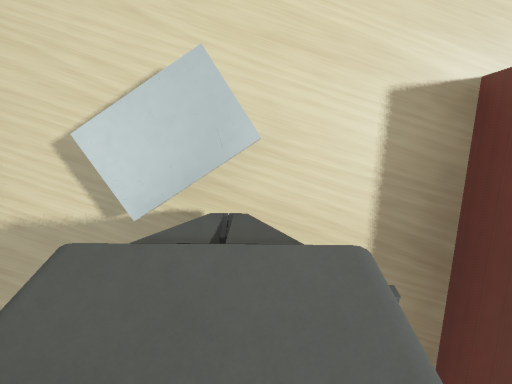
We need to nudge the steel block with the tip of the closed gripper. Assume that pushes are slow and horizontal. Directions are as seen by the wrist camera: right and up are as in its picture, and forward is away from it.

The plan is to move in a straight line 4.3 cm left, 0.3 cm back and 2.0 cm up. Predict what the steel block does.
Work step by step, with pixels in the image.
The push goes from (229, 224) to (136, 181).
In the image, it goes mostly left.
The center of mass is at (174, 137). Projected to the push's height, it's at (169, 136).
The push's line passes below the center of mass.
Pushing left, below the center of mass, turns it clockwise.
Answer: It slides, and turns clockwise by about 30° (seen from above).

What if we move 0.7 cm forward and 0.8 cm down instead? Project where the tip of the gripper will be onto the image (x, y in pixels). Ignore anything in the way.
(230, 238)
